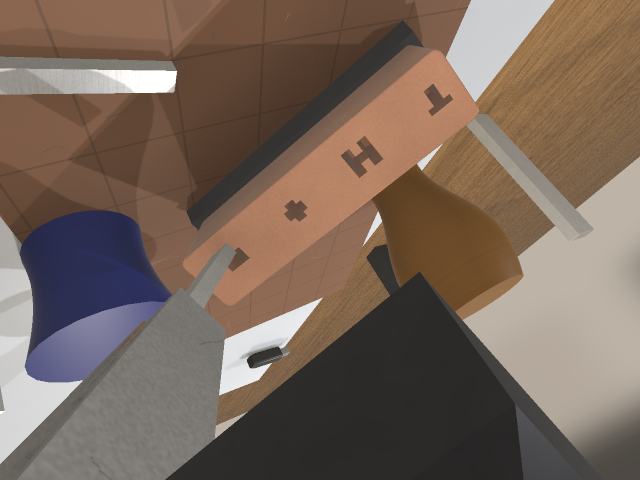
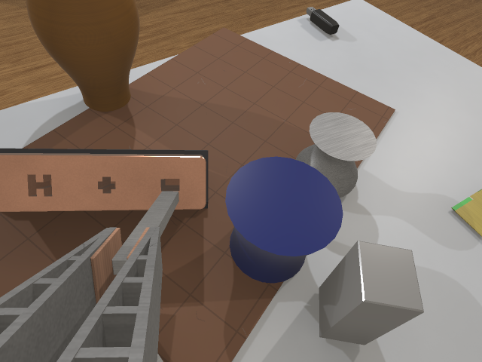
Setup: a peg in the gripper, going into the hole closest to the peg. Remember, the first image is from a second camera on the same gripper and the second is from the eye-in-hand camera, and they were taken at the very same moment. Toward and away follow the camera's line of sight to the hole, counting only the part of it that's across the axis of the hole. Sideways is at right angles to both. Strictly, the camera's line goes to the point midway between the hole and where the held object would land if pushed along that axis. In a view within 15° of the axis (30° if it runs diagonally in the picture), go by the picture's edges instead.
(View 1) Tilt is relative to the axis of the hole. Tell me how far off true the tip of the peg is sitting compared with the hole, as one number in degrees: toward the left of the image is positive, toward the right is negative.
-5°
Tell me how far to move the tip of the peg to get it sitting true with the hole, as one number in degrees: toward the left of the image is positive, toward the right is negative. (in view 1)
5°
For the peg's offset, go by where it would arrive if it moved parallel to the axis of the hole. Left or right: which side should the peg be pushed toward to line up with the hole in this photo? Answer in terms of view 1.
right
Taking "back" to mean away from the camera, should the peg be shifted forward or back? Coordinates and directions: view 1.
back
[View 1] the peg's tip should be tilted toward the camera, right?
yes
